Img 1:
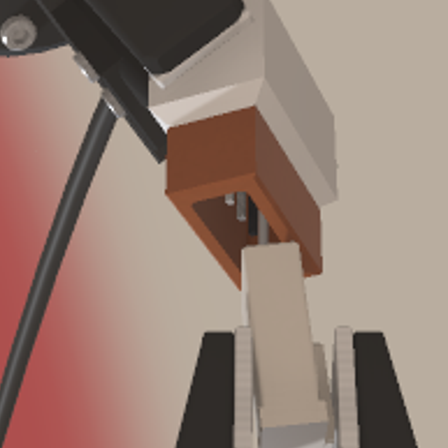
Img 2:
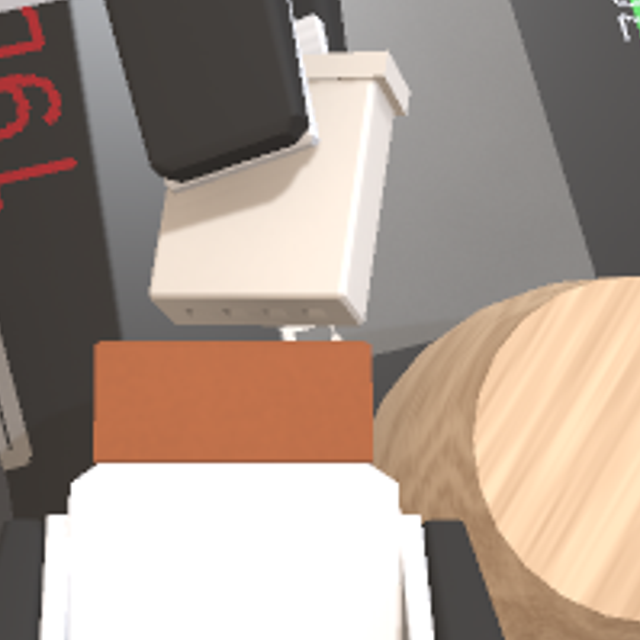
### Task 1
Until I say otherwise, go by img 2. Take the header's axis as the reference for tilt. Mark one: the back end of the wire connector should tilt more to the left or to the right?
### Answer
left
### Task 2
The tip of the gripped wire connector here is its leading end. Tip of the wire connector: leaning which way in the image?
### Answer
Left
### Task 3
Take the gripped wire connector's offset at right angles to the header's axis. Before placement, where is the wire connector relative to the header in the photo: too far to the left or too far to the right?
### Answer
It's too far to the right.
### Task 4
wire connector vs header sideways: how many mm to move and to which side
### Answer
1.7 mm, left
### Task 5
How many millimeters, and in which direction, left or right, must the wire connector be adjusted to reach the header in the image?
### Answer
1.7 mm, left
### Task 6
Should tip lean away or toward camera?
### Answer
away
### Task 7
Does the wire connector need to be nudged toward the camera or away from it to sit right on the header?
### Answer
Toward it
